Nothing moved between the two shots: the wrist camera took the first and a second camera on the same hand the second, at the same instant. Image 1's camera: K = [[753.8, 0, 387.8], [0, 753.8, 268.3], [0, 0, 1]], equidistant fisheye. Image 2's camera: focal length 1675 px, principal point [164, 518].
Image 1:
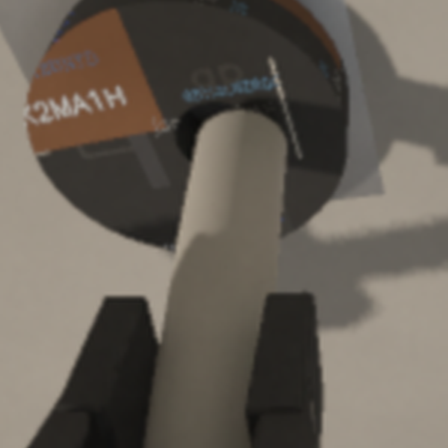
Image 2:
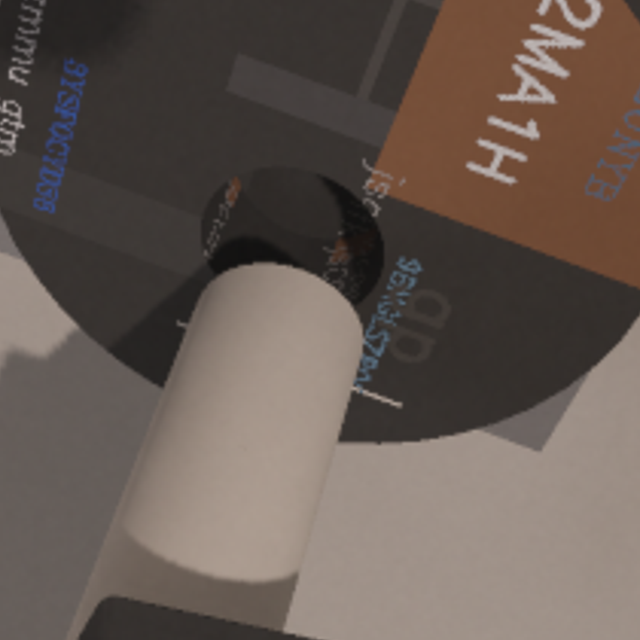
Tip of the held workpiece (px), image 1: [242, 146]
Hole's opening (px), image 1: [219, 138]
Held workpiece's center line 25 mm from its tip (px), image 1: [228, 248]
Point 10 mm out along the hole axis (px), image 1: [211, 174]
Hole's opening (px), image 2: [291, 246]
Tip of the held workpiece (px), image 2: [278, 331]
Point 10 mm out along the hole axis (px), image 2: [267, 313]
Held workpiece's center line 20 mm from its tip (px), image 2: [227, 482]
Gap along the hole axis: 5.4 mm
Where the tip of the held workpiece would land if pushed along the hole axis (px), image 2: [291, 295]
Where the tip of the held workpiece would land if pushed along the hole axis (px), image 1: [245, 127]

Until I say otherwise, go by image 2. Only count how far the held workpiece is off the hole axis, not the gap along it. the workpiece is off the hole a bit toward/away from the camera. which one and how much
away, 5.8 mm
